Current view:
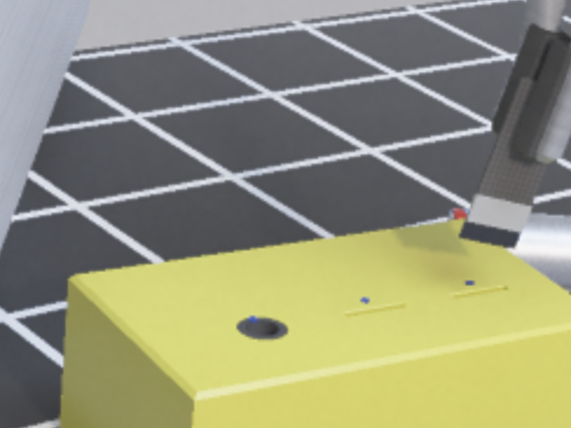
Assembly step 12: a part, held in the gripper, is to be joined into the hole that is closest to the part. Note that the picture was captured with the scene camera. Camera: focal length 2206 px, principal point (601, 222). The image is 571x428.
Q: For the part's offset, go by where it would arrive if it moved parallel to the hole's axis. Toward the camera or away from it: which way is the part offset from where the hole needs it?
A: Toward
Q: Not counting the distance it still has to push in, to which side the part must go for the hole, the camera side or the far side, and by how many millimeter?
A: To the far side, 2.2 mm.
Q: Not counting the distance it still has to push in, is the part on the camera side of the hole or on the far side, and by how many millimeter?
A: On the camera side, 2.2 mm.
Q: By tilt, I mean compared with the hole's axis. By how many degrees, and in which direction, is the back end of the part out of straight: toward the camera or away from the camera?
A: 5°, away from the camera
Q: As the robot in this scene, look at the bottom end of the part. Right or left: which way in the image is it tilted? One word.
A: left
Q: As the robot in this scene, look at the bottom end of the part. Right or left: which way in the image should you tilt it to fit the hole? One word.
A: right
